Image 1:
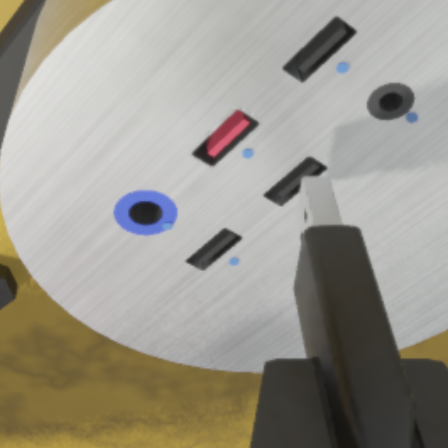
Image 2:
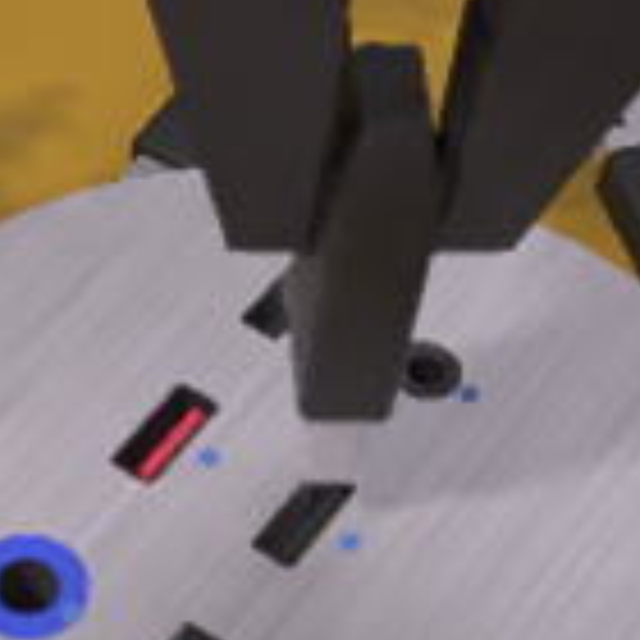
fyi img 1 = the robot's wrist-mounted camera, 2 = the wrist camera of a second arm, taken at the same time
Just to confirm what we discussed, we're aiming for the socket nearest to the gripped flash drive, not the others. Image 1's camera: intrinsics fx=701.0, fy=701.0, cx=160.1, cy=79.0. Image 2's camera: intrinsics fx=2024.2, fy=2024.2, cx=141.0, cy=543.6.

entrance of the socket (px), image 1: [294, 181]
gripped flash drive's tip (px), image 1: [311, 201]
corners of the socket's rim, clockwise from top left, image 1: [261, 195], [309, 155], [329, 167], [281, 207]
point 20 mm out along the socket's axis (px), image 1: [314, 269]
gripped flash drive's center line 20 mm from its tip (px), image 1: [336, 302]
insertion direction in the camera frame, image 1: [0.00, -0.57, 0.82]
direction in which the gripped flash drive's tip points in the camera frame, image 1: [-0.01, -0.59, 0.81]
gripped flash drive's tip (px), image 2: [321, 432]
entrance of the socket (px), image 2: [304, 516]
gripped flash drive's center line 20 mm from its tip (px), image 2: [349, 297]
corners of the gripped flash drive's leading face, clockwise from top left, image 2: [293, 382], [339, 382], [350, 484], [302, 484]
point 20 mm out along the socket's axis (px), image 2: [328, 389]
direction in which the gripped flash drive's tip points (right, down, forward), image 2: [-0.05, 0.54, 0.84]
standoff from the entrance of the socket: 0.9 cm
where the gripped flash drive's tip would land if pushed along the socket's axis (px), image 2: [311, 485]
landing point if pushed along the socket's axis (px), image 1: [302, 166]
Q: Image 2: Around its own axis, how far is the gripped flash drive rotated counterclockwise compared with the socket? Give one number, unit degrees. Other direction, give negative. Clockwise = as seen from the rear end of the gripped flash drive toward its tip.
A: 37
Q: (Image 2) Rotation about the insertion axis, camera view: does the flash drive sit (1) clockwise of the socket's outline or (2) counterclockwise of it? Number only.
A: 2
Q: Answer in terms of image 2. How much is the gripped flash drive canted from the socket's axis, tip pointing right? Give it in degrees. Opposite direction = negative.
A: -1
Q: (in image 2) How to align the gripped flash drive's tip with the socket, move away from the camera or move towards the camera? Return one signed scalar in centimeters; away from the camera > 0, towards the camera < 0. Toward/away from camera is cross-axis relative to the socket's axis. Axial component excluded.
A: -0.4
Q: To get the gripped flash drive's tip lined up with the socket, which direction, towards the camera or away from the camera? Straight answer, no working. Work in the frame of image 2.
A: towards
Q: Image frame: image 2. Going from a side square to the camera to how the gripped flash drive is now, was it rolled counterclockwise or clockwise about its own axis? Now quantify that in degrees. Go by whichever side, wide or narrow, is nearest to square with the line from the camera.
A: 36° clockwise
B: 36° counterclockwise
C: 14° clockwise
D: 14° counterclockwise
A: D
